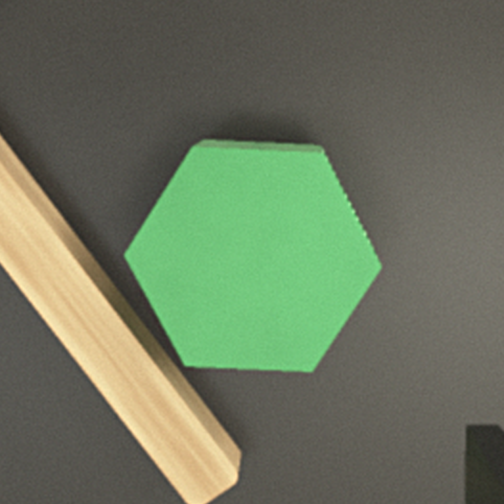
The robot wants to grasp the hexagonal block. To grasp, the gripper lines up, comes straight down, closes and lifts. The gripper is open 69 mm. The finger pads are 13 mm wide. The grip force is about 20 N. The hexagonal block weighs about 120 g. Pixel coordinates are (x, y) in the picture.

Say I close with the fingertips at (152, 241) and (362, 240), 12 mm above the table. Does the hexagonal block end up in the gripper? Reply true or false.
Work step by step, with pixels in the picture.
Way in: a finger hits the hexagonal block at (367, 238).
Answer: false
